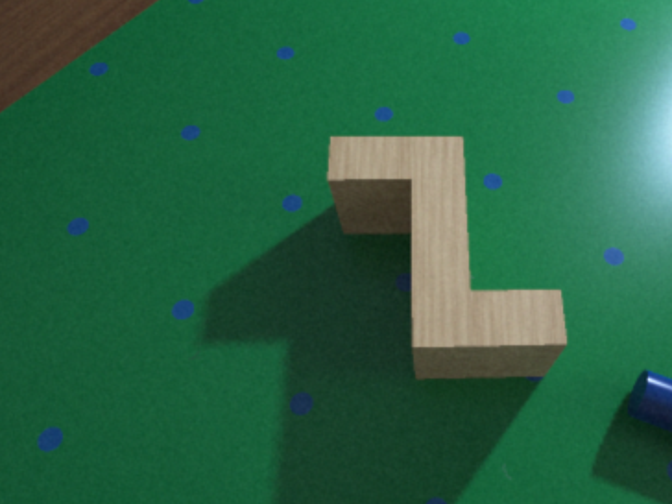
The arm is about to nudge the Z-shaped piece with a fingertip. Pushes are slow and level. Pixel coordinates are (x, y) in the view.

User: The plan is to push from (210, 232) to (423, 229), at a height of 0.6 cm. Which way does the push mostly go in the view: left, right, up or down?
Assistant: right

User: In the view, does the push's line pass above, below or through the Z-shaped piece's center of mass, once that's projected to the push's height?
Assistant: Above it

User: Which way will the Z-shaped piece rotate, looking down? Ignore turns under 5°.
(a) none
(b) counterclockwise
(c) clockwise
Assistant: c
